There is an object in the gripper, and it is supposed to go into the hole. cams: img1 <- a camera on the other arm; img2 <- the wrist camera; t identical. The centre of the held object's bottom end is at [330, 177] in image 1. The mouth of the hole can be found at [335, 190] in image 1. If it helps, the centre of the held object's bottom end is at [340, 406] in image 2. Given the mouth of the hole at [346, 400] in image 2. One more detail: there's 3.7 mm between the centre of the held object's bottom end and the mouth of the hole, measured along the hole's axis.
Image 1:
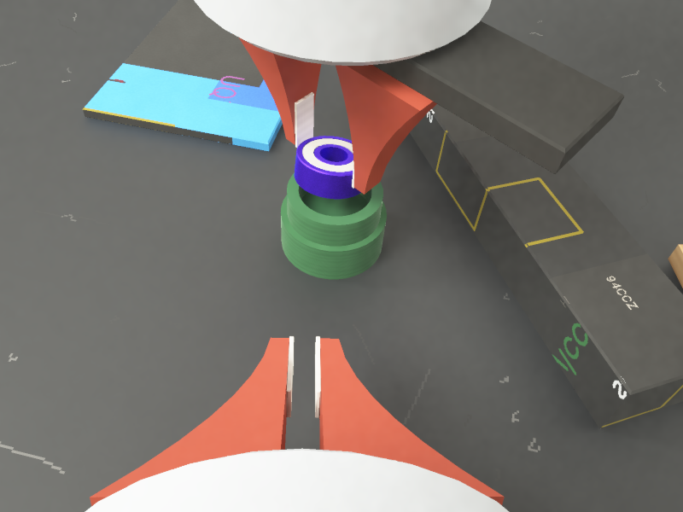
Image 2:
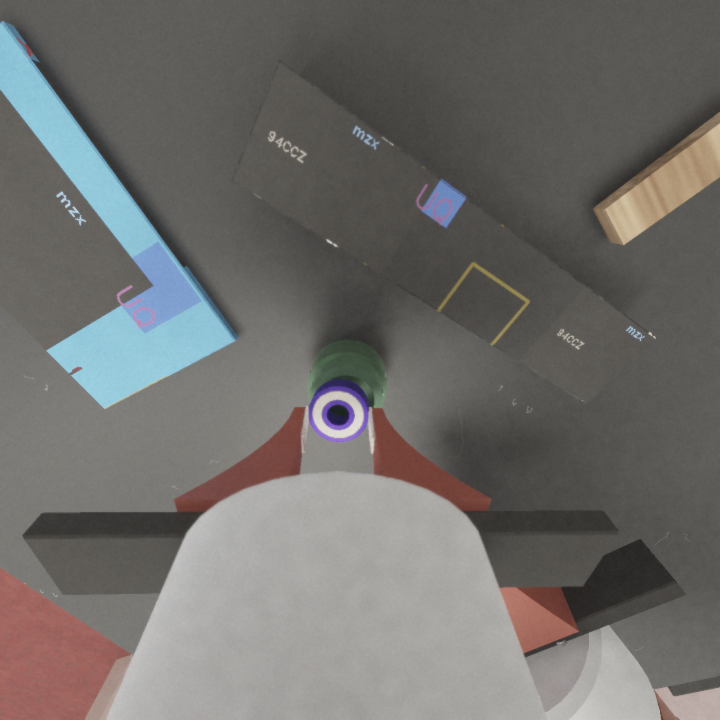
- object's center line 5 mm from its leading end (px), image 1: [332, 163]
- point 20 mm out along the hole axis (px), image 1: [338, 136]
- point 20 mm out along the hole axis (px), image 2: [343, 433]
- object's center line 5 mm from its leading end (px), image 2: [339, 411]
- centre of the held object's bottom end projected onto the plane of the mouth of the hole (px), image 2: [340, 400]
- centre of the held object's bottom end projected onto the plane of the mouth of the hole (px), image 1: [330, 187]

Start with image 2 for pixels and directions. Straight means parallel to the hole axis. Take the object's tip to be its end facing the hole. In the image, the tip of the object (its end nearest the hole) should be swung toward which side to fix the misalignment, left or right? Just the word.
left

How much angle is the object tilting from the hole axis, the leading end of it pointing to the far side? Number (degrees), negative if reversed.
9

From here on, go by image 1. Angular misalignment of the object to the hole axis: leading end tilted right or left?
left

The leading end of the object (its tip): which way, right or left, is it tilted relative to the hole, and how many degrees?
Left, 4°
